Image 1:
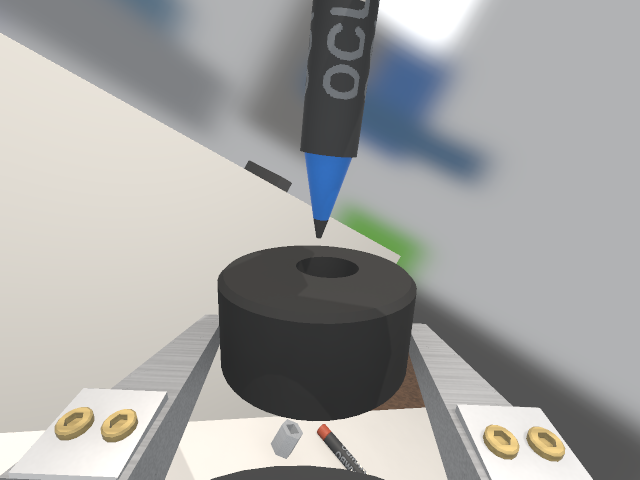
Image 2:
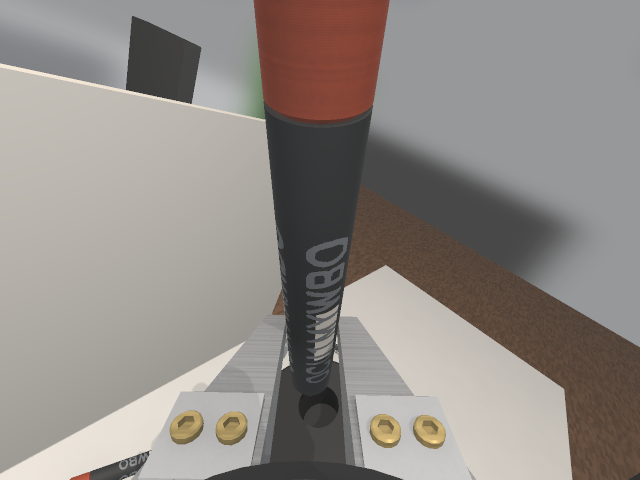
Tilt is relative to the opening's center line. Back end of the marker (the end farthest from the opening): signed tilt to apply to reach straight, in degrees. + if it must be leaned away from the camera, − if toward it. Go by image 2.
6°
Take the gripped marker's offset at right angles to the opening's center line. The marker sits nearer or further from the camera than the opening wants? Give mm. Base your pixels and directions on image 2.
Further, 2 mm.
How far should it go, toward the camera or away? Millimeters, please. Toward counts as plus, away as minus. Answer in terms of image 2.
+2 mm
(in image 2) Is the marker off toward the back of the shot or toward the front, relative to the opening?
Toward the back
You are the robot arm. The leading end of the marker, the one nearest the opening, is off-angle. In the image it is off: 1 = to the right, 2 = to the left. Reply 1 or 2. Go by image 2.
2
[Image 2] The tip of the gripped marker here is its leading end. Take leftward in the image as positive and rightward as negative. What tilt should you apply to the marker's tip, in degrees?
-4°
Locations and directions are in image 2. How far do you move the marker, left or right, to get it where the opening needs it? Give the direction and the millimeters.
3 mm right
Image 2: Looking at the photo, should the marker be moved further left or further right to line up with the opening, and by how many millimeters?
Further right, 3 mm
